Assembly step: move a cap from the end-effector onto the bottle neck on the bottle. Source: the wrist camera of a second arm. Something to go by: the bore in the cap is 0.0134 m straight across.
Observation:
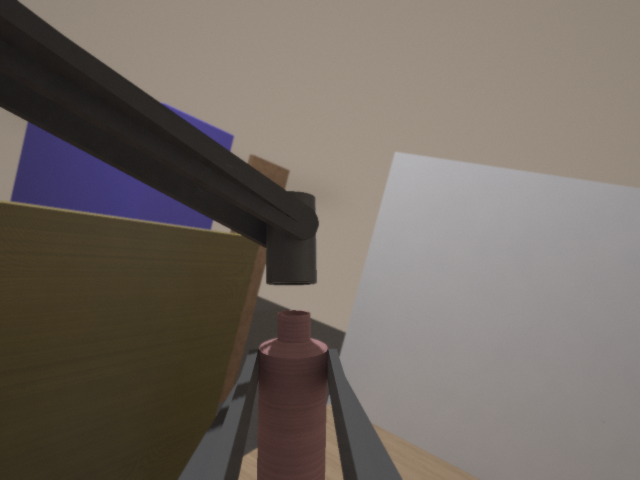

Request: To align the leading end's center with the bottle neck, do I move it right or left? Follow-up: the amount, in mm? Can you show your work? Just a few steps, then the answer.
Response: Leading end at (291, 283), bottle neck at (294, 312)
Gap along the axis ≈ 10.8 mm
Pushed straight on, it lands at (291, 314)
Its miss has a component of 3.2 px left
Scale that way ≈ 2.83 px/mm
Offset = 3.2 / 2.83 = 1.1 mm
So: 1.1 mm right
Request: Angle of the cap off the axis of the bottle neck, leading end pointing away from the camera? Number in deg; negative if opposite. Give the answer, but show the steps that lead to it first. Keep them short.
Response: If it were straight, the cap would be seen about 83° from end-on
It's seen about 94° from end-on
Its back end leans 94 - 83 = 11° away from the camera, so its leading end points toward the camera
So: -11
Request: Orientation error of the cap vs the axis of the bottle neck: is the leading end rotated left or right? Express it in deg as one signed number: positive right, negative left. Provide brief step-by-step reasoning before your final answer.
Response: Leading end at (291, 283)
10 mm back along its center line: (291, 255)
If it were straight, that would be at (292, 255)
The difference has a component of 0.7 px left
At about 2.85 px/mm, that's 0.7 / 2.85 = 0.2 mm
Its back end leans asin(0.2 / 10) = 1° that way, so its leading end points right
So: +1
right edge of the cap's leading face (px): (316, 283)
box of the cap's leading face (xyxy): [266, 281, 316, 285]
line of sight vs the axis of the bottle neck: 79 degrees
